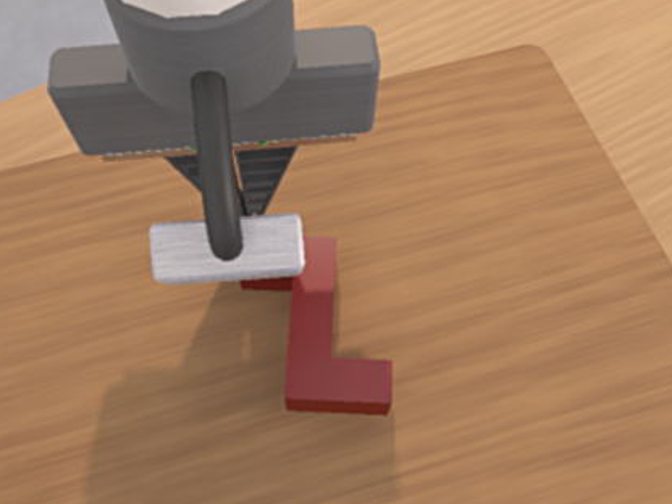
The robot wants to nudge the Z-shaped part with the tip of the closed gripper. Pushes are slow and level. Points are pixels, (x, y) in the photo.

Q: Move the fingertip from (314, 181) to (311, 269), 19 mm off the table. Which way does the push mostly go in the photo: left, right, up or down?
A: down

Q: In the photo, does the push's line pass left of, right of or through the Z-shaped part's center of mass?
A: Through it

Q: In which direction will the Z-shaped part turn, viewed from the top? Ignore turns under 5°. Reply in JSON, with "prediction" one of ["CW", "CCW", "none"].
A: {"prediction": "none"}
